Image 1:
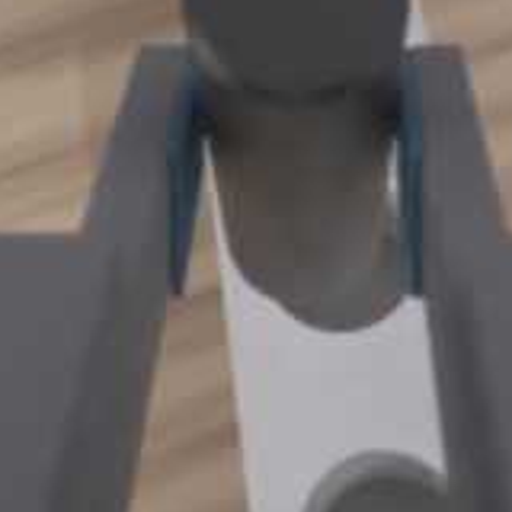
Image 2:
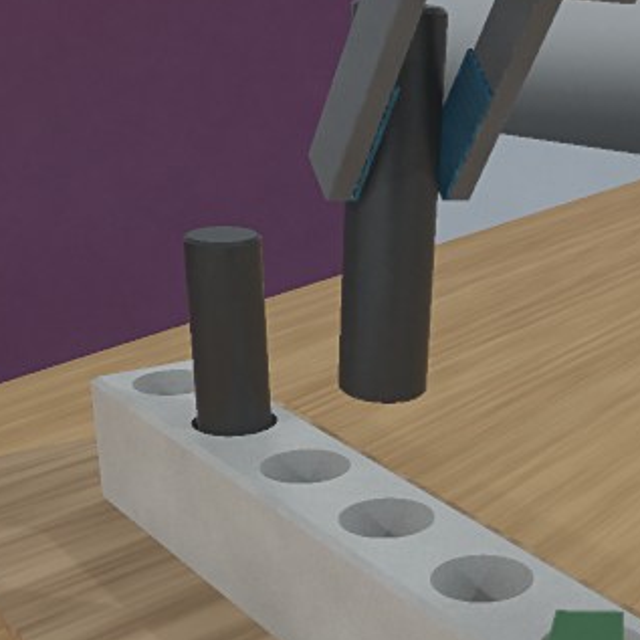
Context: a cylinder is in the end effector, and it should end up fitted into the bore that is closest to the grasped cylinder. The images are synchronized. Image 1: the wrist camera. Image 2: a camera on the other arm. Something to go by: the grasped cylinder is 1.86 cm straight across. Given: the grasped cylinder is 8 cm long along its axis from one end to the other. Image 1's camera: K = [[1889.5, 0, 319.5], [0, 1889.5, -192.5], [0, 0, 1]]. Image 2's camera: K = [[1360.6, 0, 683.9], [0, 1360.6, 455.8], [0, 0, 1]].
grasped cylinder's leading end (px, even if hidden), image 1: [303, 228]
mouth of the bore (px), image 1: [340, 250]
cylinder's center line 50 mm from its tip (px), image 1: [299, 101]
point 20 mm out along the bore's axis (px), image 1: [330, 214]
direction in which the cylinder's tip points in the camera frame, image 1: [0.00, 0.44, 0.90]
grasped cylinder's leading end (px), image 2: [382, 390]
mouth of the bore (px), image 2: [386, 517]
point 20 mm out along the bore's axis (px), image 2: [385, 435]
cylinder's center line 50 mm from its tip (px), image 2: [393, 156]
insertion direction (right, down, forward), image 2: [-0.06, 0.92, 0.38]
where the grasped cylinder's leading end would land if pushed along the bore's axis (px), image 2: [385, 527]
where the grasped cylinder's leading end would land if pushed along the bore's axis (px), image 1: [322, 285]
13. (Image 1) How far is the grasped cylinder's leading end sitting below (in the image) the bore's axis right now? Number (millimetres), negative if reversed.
+5
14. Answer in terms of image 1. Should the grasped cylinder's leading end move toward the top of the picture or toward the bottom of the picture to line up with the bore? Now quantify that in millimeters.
up, 5 mm
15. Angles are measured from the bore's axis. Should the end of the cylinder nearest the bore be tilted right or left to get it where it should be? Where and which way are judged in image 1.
right
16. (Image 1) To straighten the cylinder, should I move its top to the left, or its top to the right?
Top to the left
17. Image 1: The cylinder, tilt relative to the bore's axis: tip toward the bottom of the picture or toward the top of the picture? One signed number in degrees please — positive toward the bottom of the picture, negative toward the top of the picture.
0
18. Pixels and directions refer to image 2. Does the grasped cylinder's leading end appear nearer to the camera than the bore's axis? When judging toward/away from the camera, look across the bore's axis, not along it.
yes
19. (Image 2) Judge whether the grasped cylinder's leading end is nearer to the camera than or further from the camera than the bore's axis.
nearer
